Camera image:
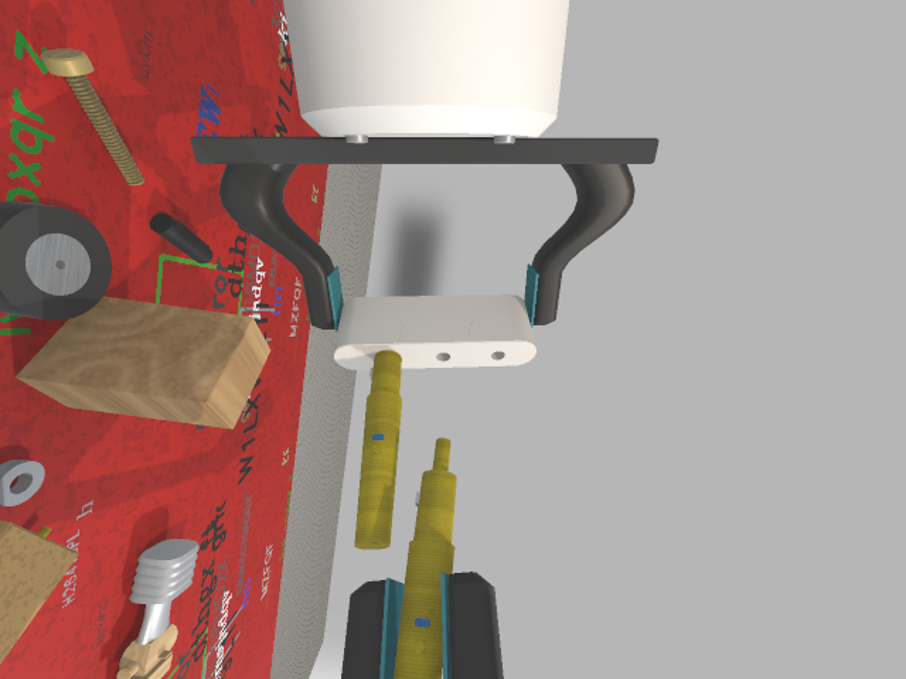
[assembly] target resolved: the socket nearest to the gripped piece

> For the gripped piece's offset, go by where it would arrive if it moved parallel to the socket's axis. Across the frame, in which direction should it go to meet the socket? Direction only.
right
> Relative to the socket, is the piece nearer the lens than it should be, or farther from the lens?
Nearer
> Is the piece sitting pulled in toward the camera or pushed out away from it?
Pulled in toward the camera, 2 mm.
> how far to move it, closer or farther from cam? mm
farther, 2 mm
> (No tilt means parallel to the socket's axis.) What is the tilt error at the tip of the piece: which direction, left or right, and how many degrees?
Right, 8°
